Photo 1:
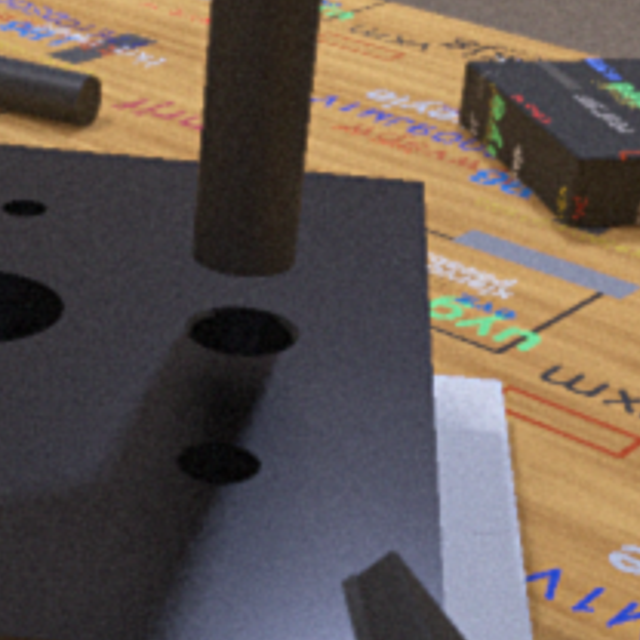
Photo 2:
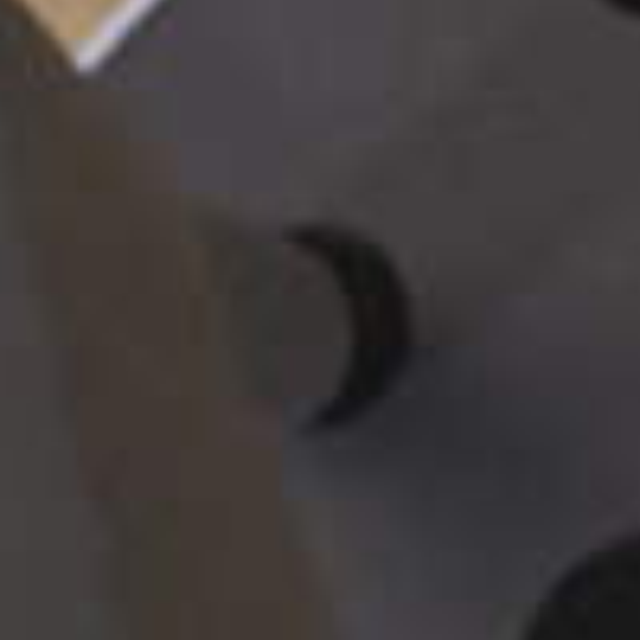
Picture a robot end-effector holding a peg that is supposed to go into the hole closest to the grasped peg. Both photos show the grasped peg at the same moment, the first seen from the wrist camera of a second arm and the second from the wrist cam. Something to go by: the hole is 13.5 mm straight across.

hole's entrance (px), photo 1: (242, 330)
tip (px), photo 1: (243, 257)
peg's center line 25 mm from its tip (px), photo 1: (260, 62)
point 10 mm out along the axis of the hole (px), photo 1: (247, 258)
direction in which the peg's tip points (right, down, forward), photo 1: [-0.07, 0.88, 0.47]
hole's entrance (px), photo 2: (306, 322)
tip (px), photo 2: (252, 335)
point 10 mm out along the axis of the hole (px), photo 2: (264, 303)
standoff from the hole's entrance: 9.2 mm
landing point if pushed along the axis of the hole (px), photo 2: (292, 351)
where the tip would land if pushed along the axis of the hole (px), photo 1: (238, 323)
